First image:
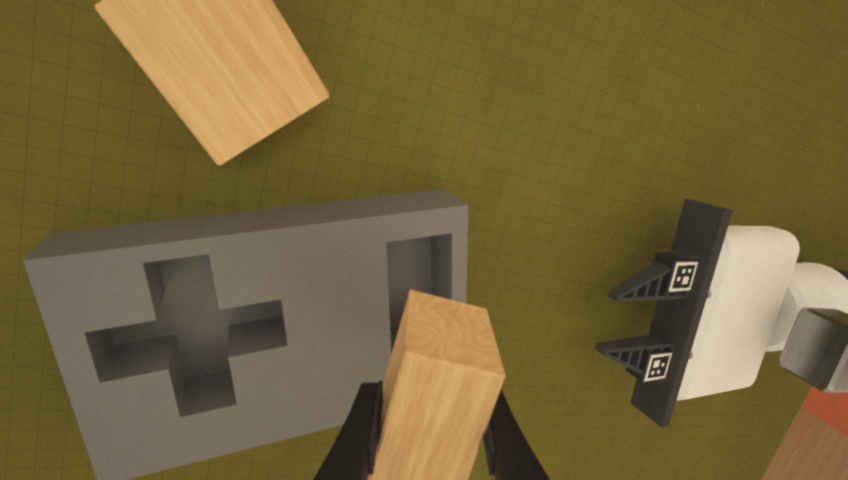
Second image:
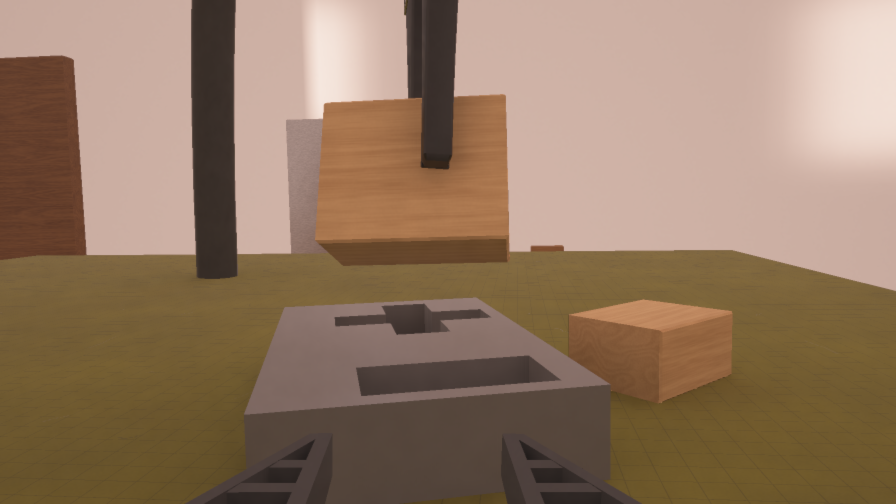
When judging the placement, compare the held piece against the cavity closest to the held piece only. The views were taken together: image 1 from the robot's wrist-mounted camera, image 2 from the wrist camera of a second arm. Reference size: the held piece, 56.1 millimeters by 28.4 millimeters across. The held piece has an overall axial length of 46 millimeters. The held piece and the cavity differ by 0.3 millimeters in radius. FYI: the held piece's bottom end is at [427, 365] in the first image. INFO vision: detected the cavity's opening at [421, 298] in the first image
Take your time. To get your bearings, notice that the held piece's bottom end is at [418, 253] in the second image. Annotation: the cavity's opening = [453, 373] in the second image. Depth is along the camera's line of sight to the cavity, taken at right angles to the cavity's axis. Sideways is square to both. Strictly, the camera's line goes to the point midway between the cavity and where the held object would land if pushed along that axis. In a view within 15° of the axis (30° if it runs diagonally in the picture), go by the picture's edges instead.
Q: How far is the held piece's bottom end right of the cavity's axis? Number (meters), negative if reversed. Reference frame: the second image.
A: -0.0102

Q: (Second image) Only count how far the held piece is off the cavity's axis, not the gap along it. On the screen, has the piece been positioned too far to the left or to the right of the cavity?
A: It has been positioned too far to the left.

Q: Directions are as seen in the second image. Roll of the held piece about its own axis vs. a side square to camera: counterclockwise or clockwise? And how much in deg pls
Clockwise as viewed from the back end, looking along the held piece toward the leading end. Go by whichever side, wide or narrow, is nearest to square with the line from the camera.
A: 9° clockwise

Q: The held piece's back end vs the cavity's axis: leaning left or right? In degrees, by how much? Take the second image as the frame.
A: 2° right

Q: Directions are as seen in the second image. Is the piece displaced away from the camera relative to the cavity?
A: Yes

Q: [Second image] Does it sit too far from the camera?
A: Yes.

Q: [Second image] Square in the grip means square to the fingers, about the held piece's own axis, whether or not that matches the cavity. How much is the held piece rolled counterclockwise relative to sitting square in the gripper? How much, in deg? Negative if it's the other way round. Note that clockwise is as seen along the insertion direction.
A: -15

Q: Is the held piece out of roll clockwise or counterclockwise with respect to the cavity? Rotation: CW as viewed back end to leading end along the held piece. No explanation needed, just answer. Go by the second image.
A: clockwise

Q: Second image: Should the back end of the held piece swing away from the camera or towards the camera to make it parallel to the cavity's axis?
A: towards

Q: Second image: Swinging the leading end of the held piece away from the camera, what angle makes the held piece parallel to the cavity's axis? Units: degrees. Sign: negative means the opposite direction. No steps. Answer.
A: 20

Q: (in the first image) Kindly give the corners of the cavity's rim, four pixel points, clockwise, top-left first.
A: [386, 242], [452, 233], [451, 346], [391, 359]

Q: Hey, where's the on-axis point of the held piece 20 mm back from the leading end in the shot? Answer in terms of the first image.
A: [427, 396]

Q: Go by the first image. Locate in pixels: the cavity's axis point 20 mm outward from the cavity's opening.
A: [437, 320]

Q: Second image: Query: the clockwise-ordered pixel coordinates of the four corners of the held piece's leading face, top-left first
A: [318, 243], [506, 238], [507, 262], [343, 265]

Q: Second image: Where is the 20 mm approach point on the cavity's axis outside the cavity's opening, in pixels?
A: [452, 307]

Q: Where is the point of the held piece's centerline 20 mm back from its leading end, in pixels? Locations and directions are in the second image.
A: [419, 192]

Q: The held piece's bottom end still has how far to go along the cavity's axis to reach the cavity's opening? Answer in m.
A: 0.0356 m

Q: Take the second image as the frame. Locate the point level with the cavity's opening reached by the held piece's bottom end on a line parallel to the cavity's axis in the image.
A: [420, 366]

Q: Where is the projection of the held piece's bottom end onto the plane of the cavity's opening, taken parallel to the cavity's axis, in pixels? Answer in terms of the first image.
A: [399, 319]
